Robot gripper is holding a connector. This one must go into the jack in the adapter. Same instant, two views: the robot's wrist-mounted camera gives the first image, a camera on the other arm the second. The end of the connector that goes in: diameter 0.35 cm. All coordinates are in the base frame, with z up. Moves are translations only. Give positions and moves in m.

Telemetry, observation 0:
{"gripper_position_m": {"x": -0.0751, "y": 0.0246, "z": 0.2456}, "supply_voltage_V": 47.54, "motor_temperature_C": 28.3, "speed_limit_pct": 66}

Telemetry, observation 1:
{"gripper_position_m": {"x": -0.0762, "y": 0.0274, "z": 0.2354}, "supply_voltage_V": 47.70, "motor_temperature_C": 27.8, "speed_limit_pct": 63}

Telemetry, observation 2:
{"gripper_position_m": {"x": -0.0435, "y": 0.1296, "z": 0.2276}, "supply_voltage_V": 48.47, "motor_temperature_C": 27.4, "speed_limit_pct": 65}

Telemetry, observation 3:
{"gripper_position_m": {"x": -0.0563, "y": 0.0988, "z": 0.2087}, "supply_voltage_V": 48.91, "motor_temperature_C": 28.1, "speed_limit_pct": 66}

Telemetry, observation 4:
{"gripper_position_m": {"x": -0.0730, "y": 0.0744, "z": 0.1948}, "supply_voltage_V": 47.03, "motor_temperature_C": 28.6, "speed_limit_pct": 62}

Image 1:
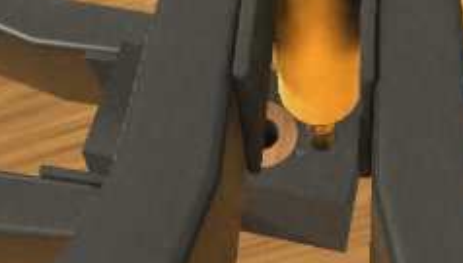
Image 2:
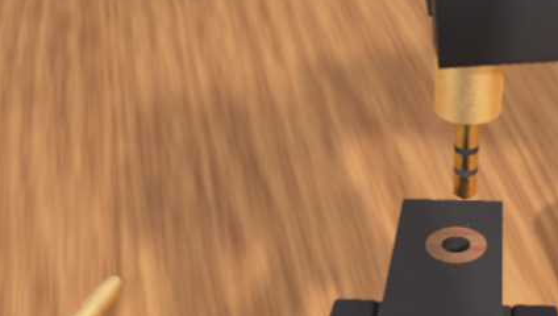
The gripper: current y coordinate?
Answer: 0.0744 m
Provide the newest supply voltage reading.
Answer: 47.03 V
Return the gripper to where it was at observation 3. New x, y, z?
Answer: {"x": -0.0563, "y": 0.0988, "z": 0.2087}
